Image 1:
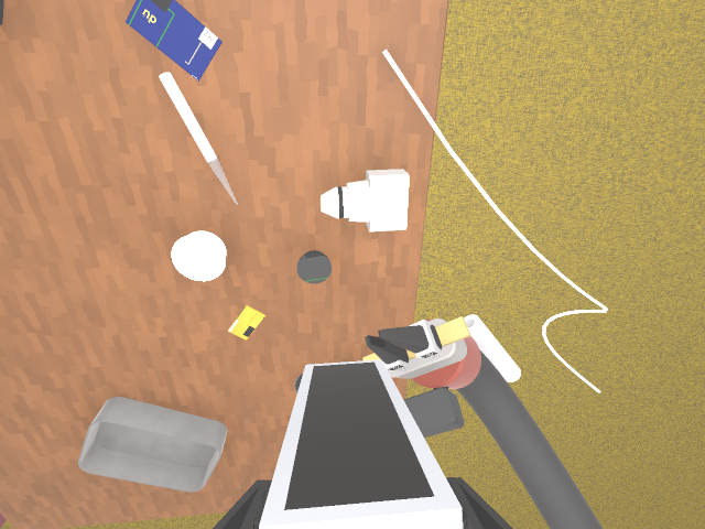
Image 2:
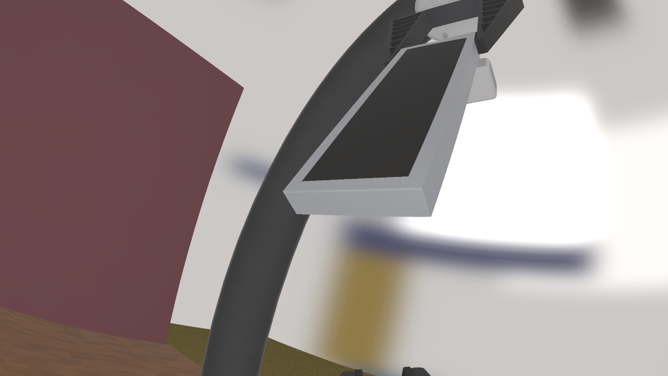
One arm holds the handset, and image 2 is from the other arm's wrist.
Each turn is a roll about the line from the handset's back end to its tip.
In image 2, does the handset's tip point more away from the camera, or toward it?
toward
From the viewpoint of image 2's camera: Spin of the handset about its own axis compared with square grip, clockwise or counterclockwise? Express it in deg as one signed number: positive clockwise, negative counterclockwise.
2
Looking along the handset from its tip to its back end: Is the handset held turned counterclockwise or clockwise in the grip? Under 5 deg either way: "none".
none
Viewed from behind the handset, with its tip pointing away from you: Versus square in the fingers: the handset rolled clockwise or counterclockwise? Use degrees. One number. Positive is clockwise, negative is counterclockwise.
-2
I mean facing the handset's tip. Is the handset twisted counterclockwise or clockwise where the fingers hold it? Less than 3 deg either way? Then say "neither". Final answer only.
neither
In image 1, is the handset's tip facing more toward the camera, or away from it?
away
